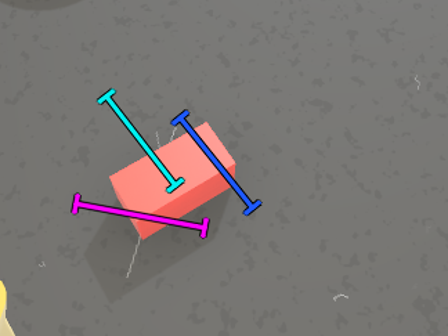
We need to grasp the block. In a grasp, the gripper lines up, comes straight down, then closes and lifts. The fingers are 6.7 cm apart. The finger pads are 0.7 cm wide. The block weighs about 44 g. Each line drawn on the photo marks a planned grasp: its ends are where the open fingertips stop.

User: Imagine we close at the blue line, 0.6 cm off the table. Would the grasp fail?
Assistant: No
